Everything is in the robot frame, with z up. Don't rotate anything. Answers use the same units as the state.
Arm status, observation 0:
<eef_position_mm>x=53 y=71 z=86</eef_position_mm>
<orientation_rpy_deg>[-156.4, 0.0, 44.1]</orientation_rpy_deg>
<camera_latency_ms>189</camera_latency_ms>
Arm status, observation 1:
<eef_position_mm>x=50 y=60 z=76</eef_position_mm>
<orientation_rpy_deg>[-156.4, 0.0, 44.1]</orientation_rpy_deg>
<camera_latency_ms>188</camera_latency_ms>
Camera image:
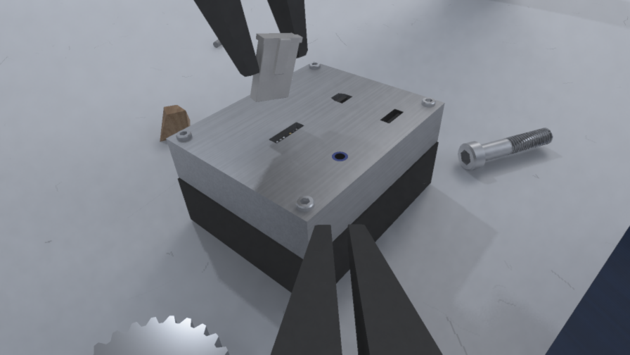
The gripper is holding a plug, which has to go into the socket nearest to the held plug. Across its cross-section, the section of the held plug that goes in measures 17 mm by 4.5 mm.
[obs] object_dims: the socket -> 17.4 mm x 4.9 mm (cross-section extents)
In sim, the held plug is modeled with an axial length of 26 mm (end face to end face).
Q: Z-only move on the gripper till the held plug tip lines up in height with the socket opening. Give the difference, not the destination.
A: x=0 y=0 z=-14
